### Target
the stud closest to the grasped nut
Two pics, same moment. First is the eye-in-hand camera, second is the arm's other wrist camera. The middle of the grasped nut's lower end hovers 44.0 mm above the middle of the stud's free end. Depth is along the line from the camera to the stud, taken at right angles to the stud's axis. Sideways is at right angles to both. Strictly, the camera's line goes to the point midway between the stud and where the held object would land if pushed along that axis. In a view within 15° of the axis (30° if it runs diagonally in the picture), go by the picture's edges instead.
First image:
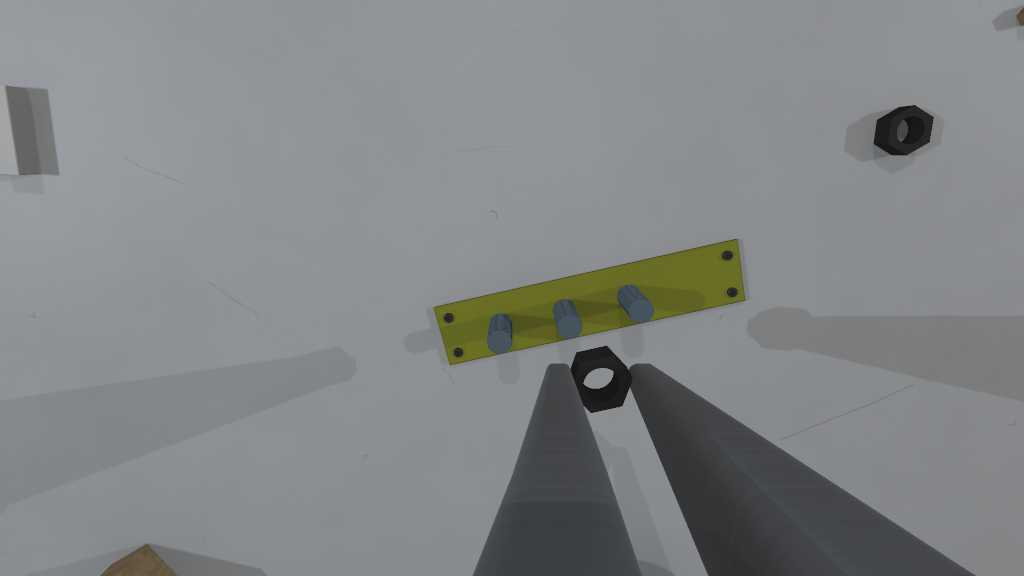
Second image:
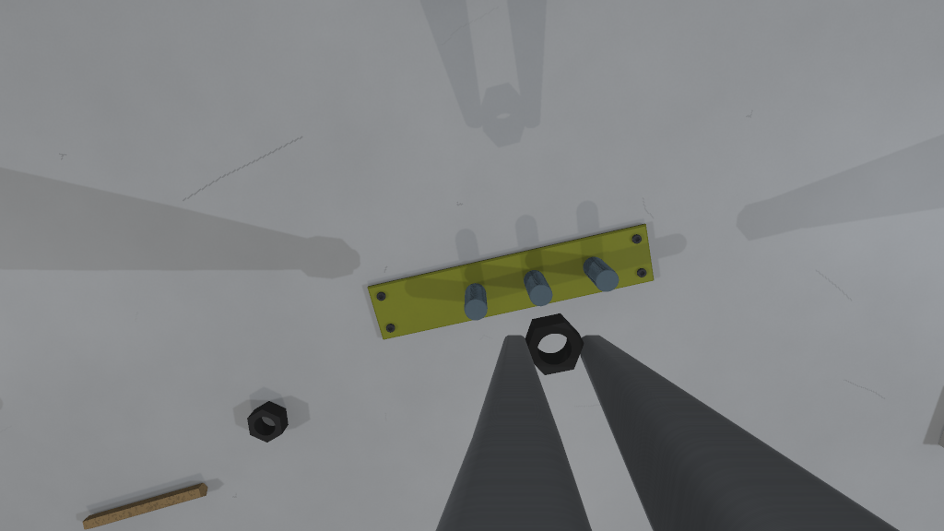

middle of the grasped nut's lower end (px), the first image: (596, 372)
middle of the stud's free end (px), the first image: (570, 327)
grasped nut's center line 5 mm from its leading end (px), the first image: (599, 379)
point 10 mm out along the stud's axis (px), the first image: (573, 336)
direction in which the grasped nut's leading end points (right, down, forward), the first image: [-0.02, -0.25, 0.97]
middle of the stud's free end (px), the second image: (541, 295)
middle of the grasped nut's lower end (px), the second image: (550, 338)
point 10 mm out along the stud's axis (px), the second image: (544, 303)
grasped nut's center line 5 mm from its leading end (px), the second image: (552, 344)
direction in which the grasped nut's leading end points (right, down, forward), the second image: [0.02, -0.25, 0.97]
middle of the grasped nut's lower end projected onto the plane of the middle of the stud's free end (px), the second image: (533, 296)
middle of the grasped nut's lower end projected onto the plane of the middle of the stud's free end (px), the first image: (578, 326)

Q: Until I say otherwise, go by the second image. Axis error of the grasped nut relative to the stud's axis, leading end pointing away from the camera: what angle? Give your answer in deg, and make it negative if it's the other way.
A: 0

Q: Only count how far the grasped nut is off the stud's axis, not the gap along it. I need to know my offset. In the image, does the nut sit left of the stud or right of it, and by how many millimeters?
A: Left of it, 3 mm

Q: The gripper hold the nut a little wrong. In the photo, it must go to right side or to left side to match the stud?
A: Right side

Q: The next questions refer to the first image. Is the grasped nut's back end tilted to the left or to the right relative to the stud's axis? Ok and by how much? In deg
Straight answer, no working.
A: 1° right
